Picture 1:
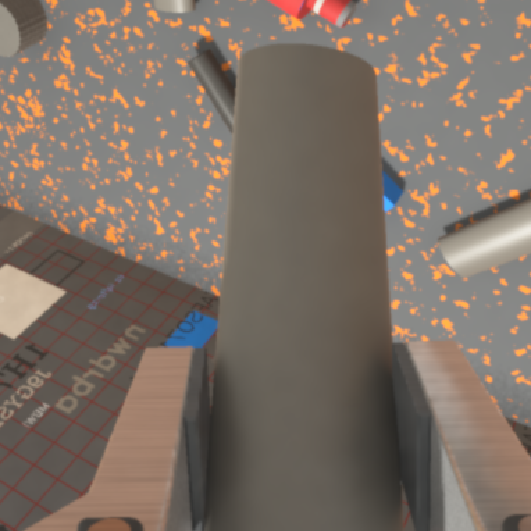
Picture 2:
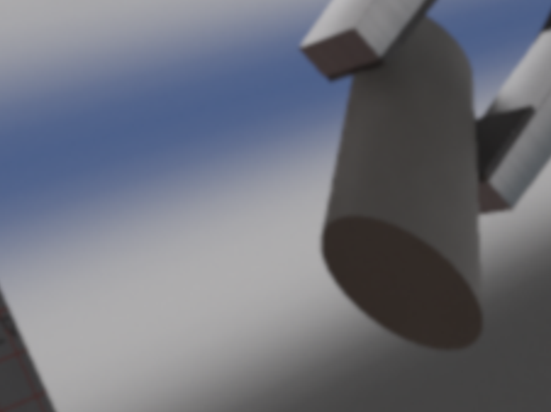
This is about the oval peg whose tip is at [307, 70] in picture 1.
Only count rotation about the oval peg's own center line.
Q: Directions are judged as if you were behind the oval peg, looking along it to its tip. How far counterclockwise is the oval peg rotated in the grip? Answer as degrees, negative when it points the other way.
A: -11

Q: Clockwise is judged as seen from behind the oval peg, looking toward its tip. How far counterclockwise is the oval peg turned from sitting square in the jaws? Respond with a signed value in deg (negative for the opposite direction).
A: -11

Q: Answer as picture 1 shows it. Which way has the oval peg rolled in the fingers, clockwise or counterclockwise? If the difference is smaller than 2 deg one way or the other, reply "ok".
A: Clockwise

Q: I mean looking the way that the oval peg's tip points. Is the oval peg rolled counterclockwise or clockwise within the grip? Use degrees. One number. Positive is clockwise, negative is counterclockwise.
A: 11
